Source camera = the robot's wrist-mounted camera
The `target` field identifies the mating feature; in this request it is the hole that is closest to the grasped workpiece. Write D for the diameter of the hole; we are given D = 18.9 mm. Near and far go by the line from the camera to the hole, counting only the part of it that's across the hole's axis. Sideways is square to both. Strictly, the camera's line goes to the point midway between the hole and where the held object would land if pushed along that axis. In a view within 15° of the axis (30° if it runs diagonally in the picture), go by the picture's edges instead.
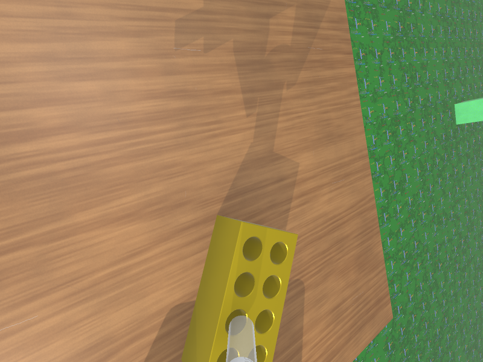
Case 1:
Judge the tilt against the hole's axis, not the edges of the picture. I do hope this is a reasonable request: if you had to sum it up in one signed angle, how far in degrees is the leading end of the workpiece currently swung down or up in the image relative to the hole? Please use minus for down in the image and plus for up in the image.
+23°
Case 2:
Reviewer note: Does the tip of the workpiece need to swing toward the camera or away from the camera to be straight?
The tip needs to swing 24° toward the camera.
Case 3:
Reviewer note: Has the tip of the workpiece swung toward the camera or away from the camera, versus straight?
The tip has swung 24° away from the camera.
